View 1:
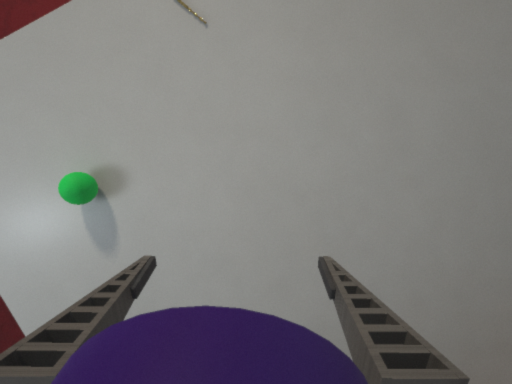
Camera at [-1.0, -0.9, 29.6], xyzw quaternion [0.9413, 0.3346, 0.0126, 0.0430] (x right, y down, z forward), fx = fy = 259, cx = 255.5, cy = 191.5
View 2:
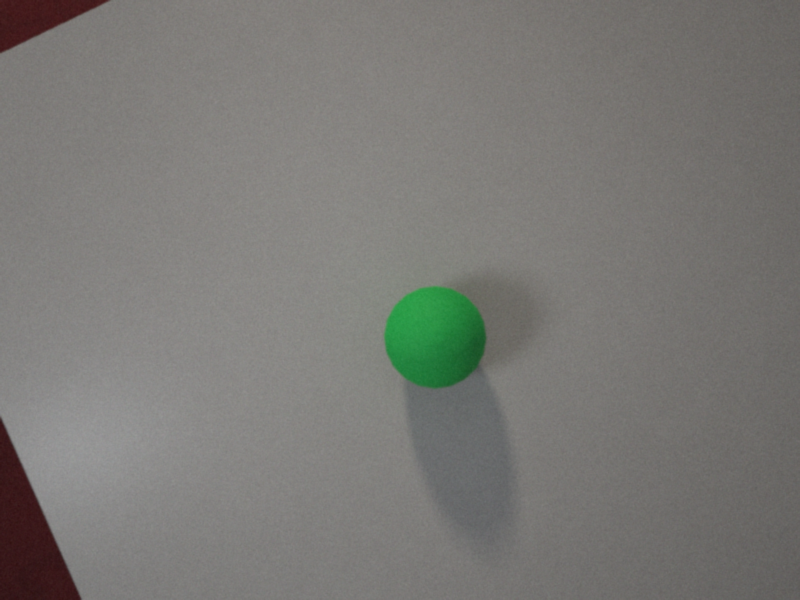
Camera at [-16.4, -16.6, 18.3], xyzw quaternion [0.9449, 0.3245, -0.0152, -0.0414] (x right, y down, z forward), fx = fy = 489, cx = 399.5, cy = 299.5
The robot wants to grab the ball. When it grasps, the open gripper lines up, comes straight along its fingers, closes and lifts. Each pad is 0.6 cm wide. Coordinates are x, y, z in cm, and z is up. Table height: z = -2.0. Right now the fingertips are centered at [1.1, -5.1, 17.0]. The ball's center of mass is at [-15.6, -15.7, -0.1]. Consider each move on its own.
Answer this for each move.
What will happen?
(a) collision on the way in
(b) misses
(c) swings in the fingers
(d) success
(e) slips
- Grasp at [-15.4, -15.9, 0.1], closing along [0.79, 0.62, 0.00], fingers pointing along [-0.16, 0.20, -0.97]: d
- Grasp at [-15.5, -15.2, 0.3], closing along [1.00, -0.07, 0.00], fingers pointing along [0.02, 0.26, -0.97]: d
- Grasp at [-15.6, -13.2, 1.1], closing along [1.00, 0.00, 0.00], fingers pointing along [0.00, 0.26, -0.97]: b
